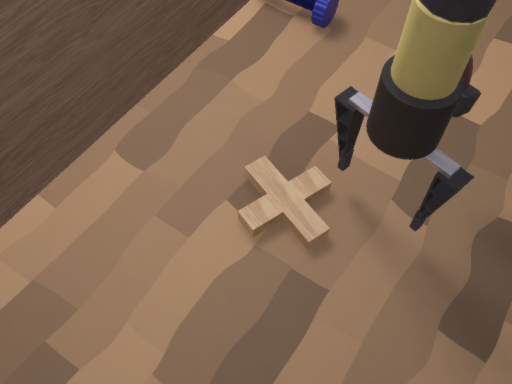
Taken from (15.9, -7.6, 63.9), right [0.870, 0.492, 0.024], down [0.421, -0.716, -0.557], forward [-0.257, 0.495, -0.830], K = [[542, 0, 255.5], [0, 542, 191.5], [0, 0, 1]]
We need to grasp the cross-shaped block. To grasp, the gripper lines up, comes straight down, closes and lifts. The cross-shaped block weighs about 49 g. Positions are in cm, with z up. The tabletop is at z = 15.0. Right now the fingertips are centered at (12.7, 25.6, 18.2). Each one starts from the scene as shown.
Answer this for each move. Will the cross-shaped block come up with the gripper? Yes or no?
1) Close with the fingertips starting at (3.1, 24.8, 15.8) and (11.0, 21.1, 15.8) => Yes
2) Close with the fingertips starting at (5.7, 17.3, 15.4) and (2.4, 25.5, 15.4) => Yes
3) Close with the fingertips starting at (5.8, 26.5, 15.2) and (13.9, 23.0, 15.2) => No
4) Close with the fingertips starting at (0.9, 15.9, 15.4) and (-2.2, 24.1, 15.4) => No
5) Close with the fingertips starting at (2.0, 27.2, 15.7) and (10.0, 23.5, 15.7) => Yes
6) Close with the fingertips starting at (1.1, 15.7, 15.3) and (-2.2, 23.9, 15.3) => No
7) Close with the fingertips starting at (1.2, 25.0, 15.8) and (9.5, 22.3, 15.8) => No
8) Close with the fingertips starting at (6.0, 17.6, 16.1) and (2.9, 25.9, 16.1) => Yes
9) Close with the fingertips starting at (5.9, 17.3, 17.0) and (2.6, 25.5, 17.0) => No
